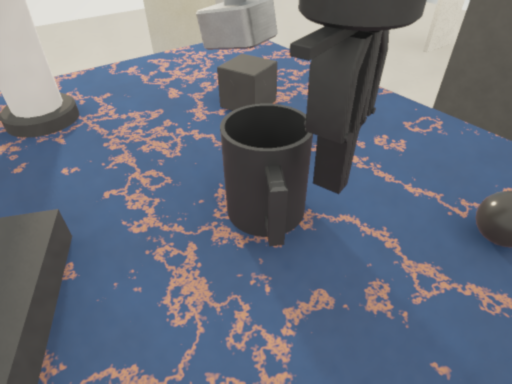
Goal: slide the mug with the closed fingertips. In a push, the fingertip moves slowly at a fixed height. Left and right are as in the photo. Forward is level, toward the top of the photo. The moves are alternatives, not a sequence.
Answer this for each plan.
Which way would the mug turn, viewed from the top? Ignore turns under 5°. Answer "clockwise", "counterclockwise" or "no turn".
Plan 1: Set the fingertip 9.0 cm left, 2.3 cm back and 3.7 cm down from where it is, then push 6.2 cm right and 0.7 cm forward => counterclockwise
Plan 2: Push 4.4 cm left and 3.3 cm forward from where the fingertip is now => no turn
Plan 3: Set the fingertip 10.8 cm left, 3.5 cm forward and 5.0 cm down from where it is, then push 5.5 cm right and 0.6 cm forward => clockwise
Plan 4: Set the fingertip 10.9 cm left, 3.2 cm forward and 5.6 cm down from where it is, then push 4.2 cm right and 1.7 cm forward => clockwise
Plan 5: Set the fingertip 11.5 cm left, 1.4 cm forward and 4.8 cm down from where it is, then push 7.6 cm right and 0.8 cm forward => counterclockwise
